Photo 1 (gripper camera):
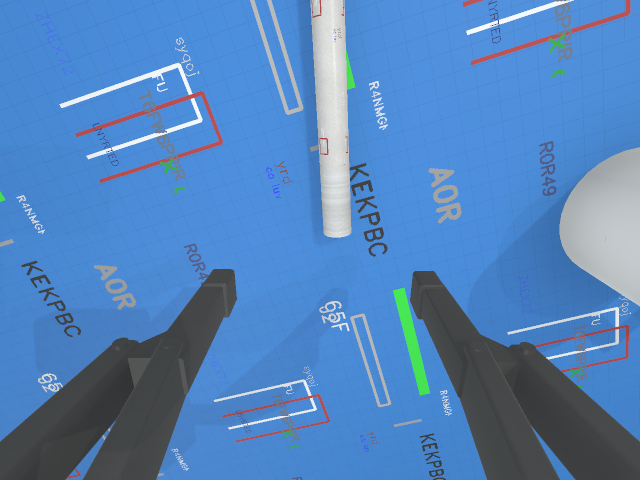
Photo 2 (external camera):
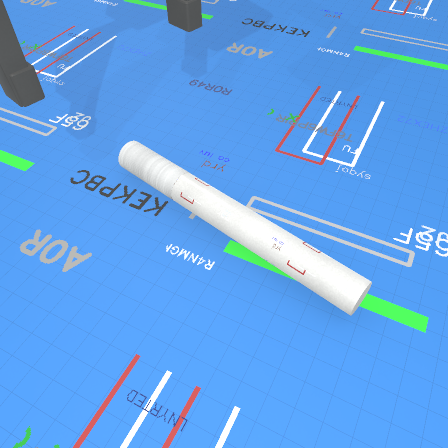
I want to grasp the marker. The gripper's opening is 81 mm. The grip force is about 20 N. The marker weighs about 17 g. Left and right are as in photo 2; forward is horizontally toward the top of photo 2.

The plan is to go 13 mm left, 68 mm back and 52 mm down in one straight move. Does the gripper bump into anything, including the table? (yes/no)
yes
